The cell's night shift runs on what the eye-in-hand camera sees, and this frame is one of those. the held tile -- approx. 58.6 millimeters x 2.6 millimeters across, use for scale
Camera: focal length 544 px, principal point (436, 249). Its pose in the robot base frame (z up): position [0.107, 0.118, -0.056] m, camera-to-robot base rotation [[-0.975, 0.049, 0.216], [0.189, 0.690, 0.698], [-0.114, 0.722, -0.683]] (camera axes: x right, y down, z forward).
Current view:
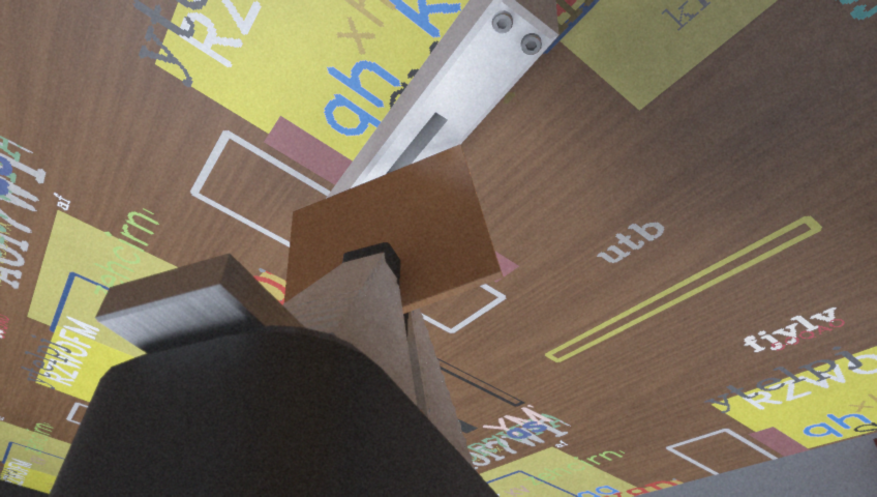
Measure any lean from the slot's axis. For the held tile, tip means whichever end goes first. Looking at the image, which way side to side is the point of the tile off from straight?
Left
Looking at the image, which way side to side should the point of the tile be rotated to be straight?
Right
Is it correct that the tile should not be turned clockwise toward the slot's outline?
Yes
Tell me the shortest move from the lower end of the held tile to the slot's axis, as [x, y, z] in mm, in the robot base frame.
[-1.5, 7.3, 0.0]
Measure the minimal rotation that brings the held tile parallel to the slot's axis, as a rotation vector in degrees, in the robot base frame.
[-2, 15, 0]
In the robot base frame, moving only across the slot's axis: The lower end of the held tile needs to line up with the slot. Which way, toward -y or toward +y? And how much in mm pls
7 mm +y
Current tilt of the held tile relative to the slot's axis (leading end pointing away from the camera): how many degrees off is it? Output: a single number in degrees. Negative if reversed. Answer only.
8
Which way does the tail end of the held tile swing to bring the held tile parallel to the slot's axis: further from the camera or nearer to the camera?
Further
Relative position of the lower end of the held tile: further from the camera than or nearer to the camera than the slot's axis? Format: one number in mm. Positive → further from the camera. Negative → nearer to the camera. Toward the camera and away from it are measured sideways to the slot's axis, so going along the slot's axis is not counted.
-6
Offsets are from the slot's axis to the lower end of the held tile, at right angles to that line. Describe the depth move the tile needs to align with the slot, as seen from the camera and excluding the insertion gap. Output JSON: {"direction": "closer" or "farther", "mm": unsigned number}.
{"direction": "farther", "mm": 6}
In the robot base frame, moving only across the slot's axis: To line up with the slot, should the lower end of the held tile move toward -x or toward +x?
-x
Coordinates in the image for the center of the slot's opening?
(392, 176)
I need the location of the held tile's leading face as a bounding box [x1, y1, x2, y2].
[292, 143, 462, 216]
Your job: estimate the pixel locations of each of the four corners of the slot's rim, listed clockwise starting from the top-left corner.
(435, 111), (448, 120), (357, 228), (346, 222)
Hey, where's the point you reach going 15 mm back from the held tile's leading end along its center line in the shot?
(378, 210)
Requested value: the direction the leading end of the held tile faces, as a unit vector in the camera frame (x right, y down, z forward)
[-0.13, -0.67, 0.73]
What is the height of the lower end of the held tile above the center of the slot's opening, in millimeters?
11
